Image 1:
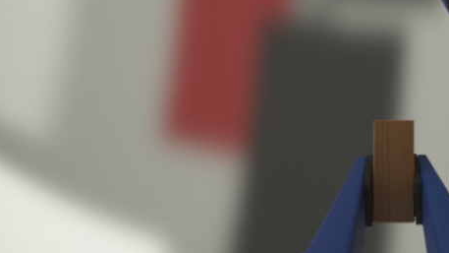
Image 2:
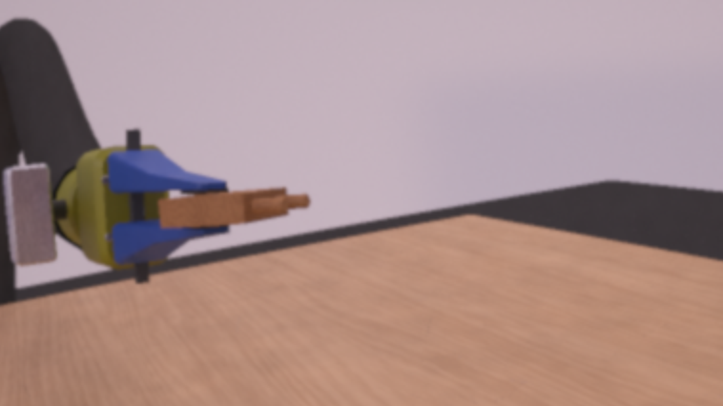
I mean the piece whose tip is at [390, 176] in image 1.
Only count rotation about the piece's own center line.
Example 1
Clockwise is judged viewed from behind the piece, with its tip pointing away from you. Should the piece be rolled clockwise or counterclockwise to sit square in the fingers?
Counterclockwise
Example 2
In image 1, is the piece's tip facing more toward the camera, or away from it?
Away
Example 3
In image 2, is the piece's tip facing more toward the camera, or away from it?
Toward
